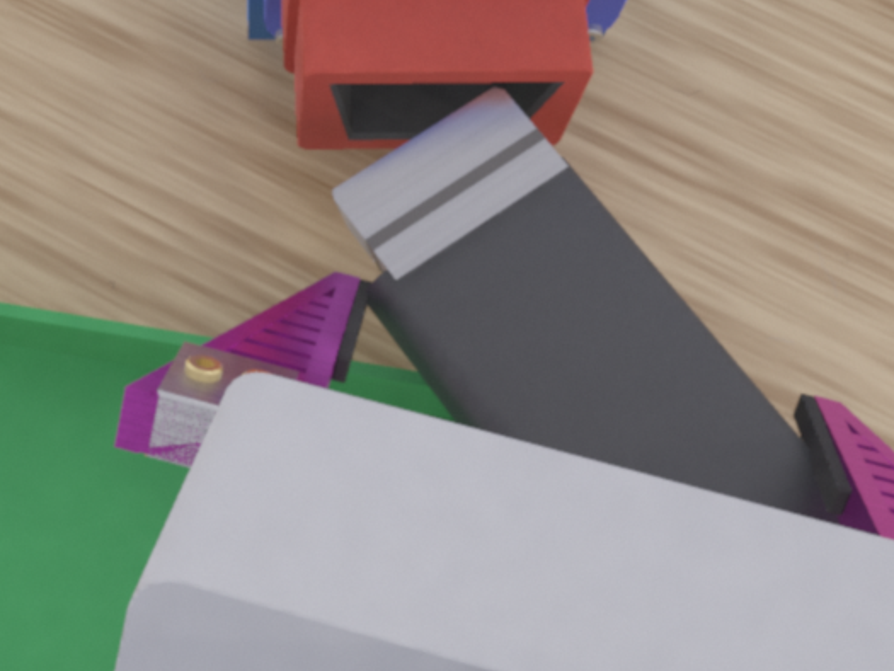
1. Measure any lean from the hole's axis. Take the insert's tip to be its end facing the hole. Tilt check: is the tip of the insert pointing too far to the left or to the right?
left
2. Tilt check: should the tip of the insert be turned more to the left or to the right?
right
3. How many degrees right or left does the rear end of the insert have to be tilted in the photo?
33° left.
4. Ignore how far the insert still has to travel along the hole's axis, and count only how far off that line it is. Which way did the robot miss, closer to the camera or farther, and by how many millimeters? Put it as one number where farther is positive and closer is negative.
-1.9 mm
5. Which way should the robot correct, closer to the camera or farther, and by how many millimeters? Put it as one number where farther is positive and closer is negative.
+1.9 mm
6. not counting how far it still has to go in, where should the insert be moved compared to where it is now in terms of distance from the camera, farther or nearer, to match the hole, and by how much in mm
farther, 1.9 mm
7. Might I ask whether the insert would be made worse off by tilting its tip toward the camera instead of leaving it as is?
Yes
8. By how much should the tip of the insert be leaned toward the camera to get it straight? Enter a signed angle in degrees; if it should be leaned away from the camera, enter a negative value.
-5°
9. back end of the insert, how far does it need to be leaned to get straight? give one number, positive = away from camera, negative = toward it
-5°
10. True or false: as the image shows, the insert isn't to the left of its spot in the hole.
False
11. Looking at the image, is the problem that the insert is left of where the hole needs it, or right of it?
It's left of it.
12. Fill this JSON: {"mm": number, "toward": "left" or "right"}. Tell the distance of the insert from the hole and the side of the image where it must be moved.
{"mm": 5.8, "toward": "right"}
